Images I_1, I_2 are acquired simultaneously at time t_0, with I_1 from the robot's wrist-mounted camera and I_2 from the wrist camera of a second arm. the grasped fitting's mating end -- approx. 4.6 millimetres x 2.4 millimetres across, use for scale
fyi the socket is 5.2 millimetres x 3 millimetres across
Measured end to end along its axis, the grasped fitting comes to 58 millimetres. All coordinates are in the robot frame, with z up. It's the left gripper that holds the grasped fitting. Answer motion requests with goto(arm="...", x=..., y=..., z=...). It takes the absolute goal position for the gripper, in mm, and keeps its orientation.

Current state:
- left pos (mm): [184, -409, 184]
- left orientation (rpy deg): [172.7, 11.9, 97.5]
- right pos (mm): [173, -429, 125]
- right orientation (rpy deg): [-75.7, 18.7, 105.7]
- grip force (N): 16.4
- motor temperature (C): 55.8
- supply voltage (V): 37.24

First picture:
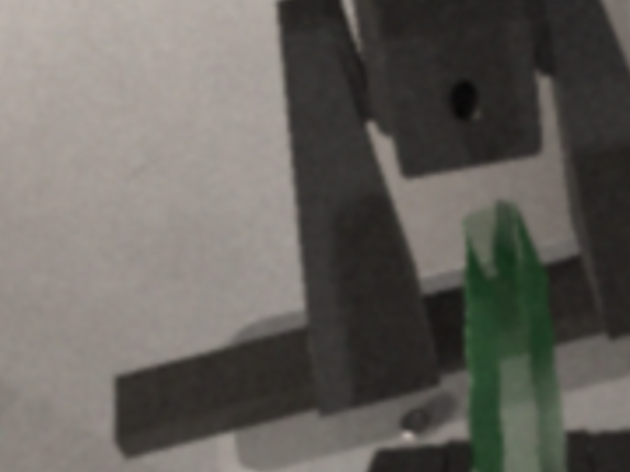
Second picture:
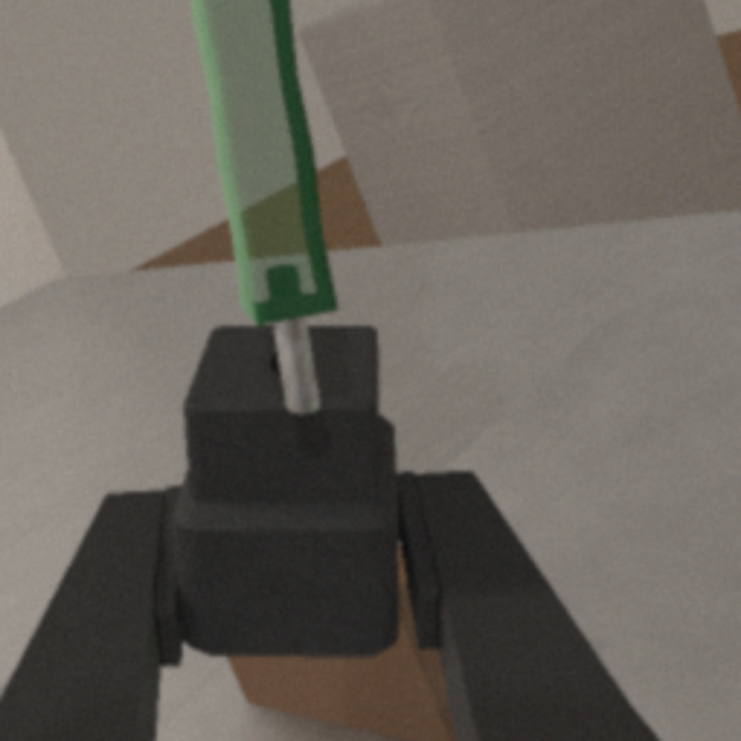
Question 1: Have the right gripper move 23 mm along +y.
goto(arm="right", x=173, y=-406, z=125)
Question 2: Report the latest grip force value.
16.4 N
